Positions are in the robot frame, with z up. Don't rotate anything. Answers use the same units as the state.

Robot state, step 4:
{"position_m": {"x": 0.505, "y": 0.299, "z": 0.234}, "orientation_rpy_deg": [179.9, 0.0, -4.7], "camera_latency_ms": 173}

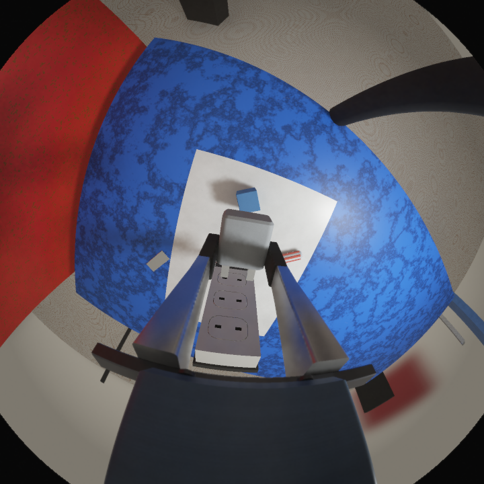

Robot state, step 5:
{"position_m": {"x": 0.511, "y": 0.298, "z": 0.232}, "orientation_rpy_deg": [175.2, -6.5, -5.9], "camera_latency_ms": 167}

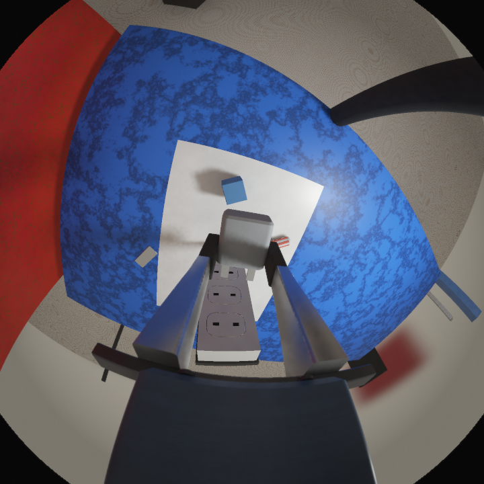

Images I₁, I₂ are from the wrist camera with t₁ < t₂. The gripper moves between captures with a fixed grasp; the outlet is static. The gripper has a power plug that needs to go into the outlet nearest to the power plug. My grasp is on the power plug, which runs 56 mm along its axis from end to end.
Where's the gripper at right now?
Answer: {"x": 0.511, "y": 0.298, "z": 0.232}

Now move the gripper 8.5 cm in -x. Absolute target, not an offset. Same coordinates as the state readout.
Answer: {"x": 0.426, "y": 0.298, "z": 0.232}
